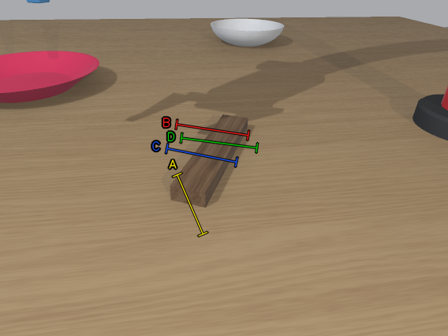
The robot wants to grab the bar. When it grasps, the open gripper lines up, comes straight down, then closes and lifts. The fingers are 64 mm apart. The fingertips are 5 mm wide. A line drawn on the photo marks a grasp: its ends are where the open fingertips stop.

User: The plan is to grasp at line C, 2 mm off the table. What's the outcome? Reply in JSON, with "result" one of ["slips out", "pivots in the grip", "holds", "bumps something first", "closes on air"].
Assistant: {"result": "holds"}
